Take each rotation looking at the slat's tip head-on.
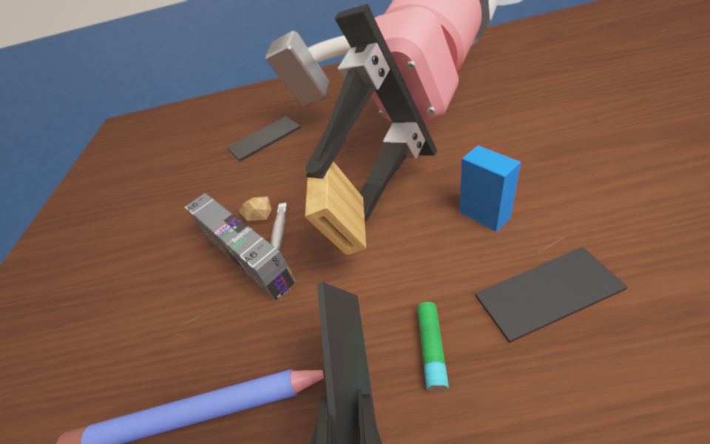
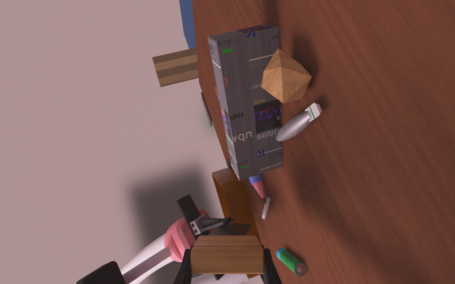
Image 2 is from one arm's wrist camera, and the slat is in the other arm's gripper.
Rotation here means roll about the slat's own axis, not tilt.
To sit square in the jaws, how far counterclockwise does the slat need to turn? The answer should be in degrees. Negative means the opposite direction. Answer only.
+30

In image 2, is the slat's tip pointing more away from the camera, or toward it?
toward

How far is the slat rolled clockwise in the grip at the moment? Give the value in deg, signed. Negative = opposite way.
+30
